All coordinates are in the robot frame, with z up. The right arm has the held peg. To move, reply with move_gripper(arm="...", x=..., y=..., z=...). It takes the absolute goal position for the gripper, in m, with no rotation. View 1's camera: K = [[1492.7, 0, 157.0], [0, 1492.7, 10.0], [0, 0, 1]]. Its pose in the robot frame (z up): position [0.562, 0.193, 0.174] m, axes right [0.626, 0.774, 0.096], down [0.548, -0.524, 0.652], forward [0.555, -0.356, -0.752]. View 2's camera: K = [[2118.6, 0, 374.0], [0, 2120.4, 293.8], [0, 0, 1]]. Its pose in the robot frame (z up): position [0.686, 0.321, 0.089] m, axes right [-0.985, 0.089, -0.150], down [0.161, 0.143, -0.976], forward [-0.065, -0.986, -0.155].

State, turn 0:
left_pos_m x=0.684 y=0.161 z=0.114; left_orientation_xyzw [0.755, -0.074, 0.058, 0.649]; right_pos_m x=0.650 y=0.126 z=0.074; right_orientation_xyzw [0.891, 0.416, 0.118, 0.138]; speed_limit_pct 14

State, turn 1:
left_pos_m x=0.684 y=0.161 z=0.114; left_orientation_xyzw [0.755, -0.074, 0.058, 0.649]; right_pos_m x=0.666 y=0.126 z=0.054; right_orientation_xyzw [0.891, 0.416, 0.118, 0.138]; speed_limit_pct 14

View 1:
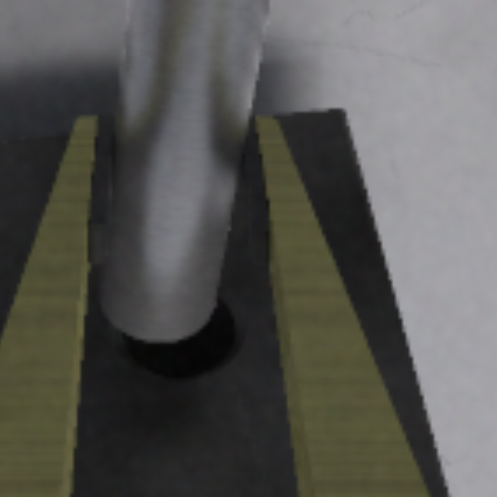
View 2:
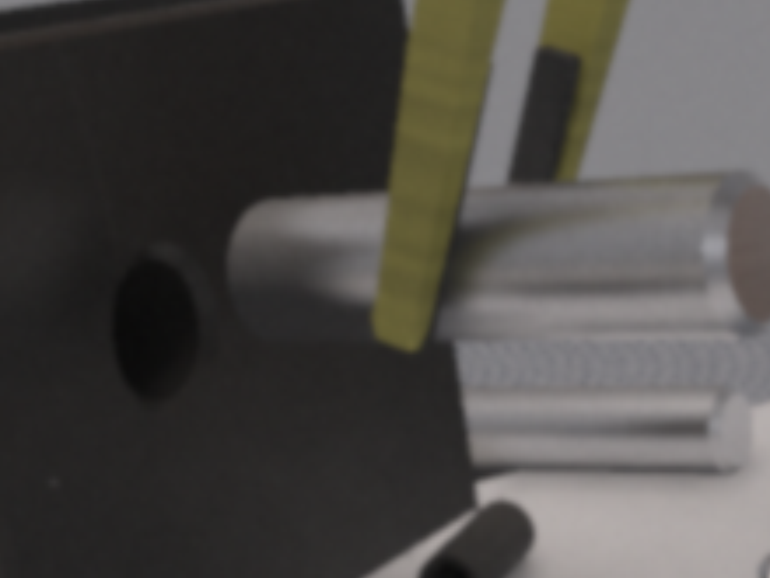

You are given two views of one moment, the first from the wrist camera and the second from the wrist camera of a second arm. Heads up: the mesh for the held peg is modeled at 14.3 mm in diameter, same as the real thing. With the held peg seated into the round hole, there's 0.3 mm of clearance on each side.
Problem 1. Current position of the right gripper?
x=0.666 y=0.126 z=0.054
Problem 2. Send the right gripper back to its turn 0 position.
move_gripper(arm="right", x=0.650, y=0.126, z=0.074)
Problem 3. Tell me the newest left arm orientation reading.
[0.755, -0.074, 0.058, 0.649]
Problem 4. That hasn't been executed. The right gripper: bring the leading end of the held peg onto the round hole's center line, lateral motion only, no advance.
move_gripper(arm="right", x=0.668, y=0.128, z=0.049)
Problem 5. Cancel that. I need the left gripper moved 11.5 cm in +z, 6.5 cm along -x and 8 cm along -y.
move_gripper(arm="left", x=0.619, y=0.081, z=0.229)
